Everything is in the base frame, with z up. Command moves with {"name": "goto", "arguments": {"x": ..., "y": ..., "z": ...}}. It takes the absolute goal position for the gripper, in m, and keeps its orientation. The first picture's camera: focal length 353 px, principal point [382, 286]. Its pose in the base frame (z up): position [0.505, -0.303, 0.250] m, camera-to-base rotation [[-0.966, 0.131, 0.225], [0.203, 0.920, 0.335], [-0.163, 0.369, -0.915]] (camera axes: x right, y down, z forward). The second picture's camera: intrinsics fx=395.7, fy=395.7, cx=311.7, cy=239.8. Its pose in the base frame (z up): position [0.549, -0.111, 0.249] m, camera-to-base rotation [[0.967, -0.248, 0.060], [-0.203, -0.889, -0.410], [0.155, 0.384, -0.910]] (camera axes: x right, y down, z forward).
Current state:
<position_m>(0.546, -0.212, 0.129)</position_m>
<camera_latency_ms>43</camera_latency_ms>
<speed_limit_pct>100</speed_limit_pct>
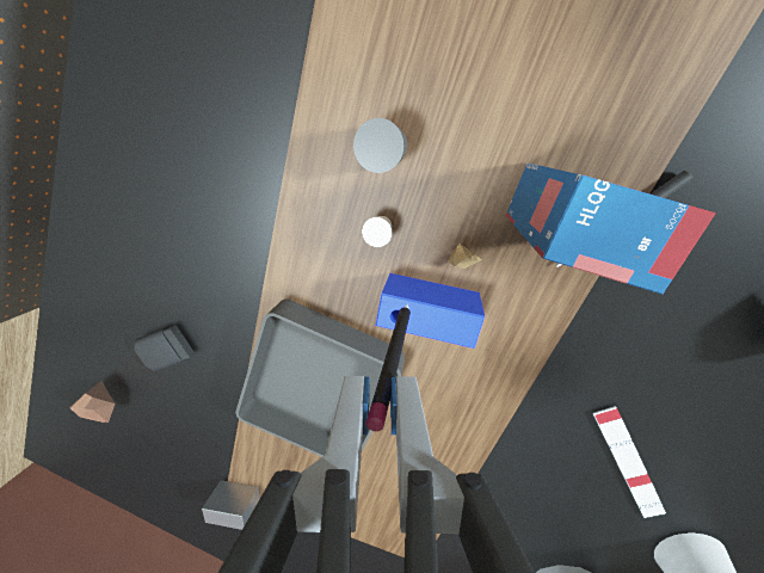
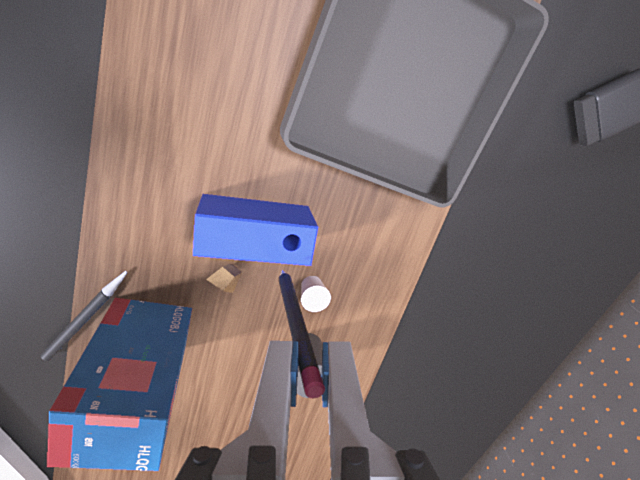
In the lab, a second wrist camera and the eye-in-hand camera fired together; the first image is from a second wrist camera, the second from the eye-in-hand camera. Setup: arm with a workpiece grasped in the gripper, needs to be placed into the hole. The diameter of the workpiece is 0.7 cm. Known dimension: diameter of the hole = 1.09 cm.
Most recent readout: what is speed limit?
100%

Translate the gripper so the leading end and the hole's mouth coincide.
{"name": "goto", "arguments": {"x": 0.555, "y": -0.200, "z": 0.121}}
